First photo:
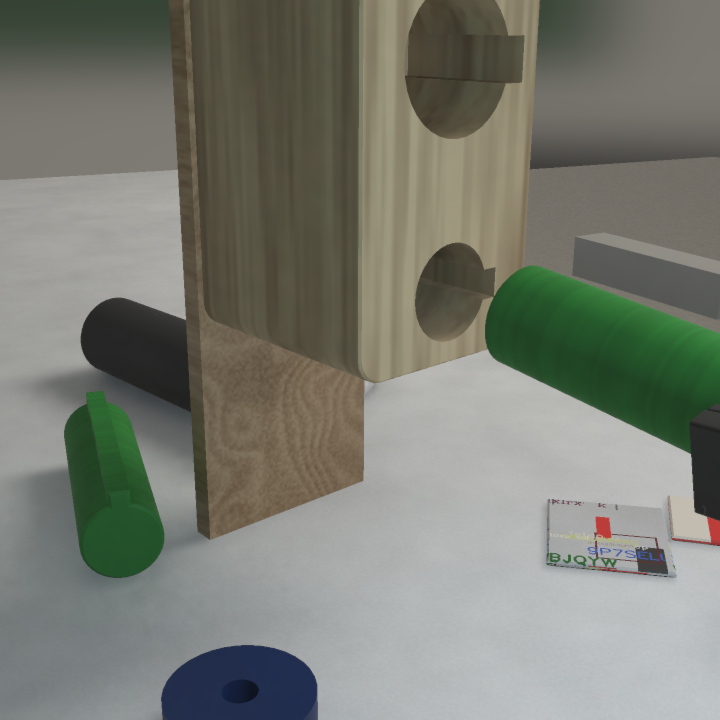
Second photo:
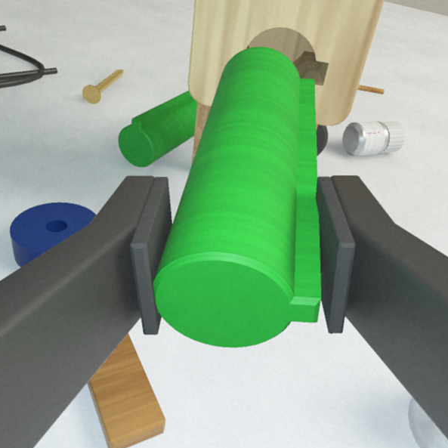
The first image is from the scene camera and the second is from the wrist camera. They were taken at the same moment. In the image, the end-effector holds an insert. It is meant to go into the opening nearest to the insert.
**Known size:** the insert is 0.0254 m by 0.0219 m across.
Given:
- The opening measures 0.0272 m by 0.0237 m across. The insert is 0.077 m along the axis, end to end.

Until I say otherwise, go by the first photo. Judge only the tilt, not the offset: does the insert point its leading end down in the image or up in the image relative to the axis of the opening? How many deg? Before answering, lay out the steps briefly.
Leading end at (518, 314)
30 mm back along its center line: (635, 363)
If it were straight, that would be at (640, 347)
The difference has a component of 16.8 px down in the image
At about 5.26 px/mm, that's 16.8 / 5.26 = 3.2 mm
Its tail end leans asin(3.2 / 30) = 6° that way, so its leading end points up in the image
Final answer: Up, 6°

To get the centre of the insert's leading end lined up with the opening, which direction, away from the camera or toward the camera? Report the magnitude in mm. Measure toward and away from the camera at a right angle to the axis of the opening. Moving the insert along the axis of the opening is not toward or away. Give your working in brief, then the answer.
The first photo: leading end at (518, 314), opening at (451, 292)
The second photo: leading end at (260, 85), opening at (279, 66)
Let g be the gap along the axis, d the offset away from the first photo's camera, and s the offset downward in the first photo
s ≈ 0.6 mm
In the first photo it looks 15.0 mm out along the axis: 0.75 g + 0.66 d = 15.0
In the second photo it looks -5.3 mm across the axis (right is positive): 0.83 d - 0.56 s = -5.3
Solving: g = 25.3 mm, d = -6.0 mm
Final answer: Away, 6.0 mm

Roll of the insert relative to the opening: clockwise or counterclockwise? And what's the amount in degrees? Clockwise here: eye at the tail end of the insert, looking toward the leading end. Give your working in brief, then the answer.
Across its leading end, its midline runs from (517, 355) to (519, 270)
Matched to the opening, that would run from (512, 357) to (525, 268)
So it's rolled about 9° counterclockwise
Final answer: Counterclockwise, 9°

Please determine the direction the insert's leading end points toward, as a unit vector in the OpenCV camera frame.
[-0.63, -0.35, 0.69]

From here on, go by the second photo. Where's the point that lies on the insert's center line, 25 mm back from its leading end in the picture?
(252, 131)

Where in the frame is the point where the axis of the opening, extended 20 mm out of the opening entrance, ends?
(280, 88)

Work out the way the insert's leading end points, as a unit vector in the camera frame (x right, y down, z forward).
[0.09, -0.66, 0.75]

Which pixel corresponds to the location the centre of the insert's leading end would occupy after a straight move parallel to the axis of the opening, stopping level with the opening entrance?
(262, 58)

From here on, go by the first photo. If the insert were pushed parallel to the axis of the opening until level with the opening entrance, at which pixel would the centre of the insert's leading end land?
(433, 290)

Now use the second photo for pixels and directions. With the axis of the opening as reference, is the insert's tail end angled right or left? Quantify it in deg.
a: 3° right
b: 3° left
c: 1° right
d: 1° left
b

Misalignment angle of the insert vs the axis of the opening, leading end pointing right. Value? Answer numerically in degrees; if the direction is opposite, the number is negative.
+3
